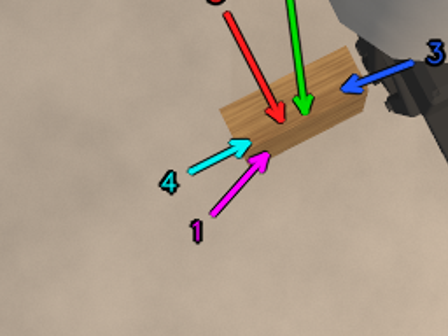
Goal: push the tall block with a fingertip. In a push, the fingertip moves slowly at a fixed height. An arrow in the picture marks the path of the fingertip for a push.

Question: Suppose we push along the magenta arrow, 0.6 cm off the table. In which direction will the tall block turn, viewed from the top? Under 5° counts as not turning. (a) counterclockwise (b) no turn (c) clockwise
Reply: b
